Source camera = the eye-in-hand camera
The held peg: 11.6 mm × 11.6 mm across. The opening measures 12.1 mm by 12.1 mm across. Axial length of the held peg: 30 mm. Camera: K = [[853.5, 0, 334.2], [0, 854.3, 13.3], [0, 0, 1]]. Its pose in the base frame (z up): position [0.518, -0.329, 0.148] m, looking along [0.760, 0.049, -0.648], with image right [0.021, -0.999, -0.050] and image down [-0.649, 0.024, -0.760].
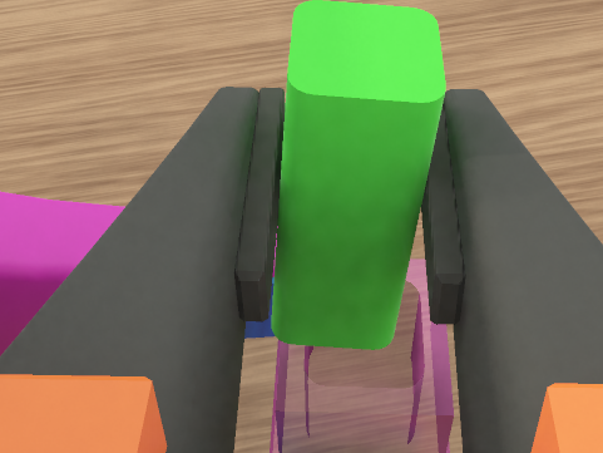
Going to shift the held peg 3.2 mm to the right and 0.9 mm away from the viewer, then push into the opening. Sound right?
Not yet. Swing the held peg's rear end 4° to the left and 5° toward the viewer, pivoting on its tip. Then make that move, and slide it straight in.

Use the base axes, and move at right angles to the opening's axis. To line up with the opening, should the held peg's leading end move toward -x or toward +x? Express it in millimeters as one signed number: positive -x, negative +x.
-0.8

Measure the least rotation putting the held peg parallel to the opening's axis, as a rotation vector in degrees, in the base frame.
[-4, -5, 0]

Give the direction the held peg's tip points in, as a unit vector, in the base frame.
[-0.08, 0.13, -0.99]

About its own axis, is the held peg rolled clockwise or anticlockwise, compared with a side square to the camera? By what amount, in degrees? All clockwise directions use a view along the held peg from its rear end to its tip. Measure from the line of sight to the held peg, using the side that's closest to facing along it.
anticlockwise, 5°
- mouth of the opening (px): (364, 329)
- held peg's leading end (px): (333, 293)
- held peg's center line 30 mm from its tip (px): (365, 52)
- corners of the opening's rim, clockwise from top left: (308, 276), (419, 279), (426, 389), (302, 385)
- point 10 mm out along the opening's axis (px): (367, 276)
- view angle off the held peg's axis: 36°
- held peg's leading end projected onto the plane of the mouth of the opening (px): (333, 336)
